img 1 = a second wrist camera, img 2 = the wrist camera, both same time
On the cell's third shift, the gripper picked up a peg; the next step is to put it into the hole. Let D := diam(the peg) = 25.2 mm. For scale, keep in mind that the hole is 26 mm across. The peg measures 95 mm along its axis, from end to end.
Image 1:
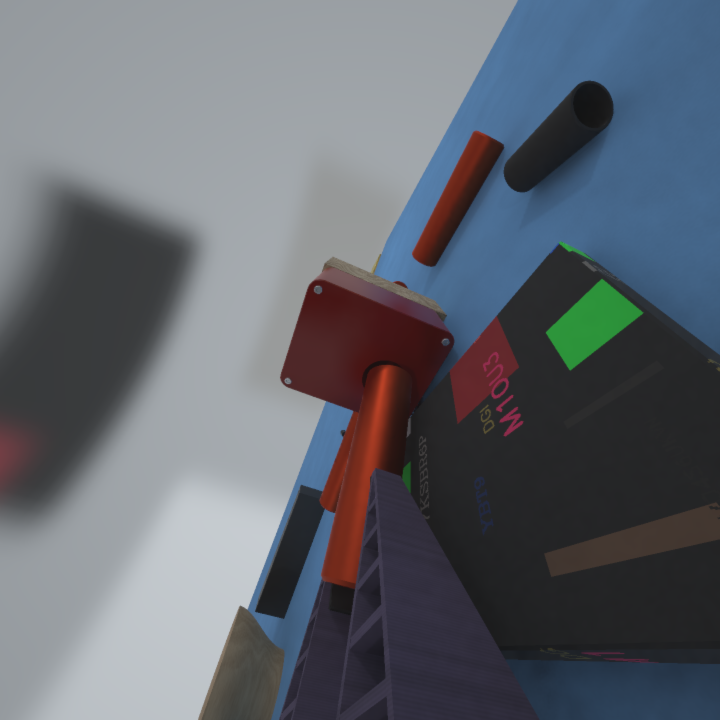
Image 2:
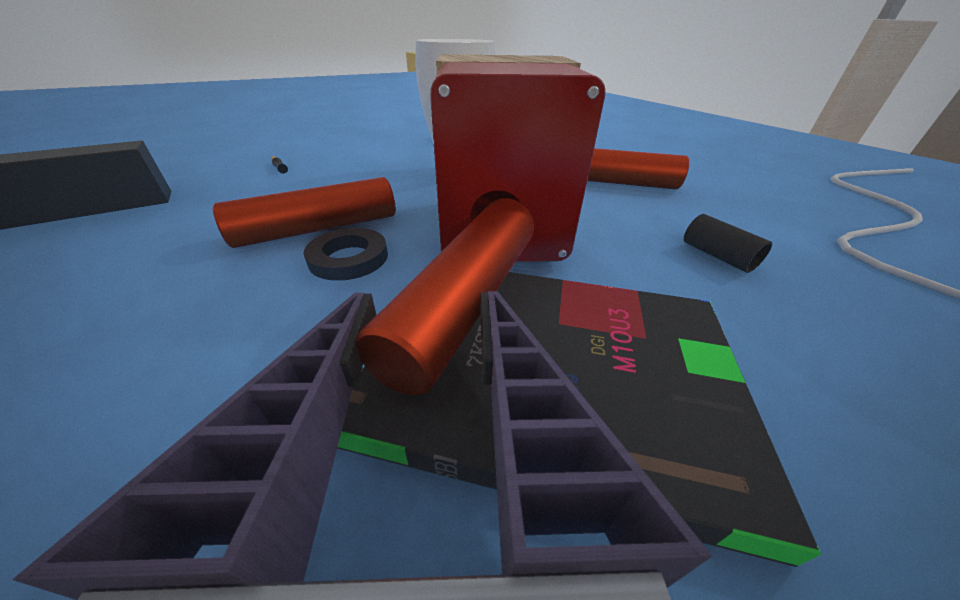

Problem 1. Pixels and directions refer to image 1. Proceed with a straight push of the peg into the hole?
Not yet. Swing the peg's rear end 12° right and 22° toward the camera, pivoting on its leading end. Shift the peg 3.5 mm left and 4.2 mm away from the camera. Then push it straight in.
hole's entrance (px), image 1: [384, 380]
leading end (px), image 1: [389, 377]
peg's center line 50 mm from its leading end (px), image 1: [375, 464]
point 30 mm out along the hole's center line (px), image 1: [386, 410]
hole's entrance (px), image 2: [496, 216]
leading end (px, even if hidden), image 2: [508, 223]
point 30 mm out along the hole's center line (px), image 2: [501, 248]
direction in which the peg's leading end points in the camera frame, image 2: [0.40, -0.57, 0.72]
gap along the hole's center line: 5.3 mm
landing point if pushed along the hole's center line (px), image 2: [507, 218]
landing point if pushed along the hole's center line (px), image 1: [389, 373]
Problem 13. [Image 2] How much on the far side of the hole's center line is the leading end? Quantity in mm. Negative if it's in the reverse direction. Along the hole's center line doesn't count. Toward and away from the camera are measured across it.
2.1
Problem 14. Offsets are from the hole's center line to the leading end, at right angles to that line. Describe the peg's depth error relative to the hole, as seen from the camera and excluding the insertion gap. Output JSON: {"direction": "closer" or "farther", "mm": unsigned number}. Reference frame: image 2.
{"direction": "farther", "mm": 2.1}
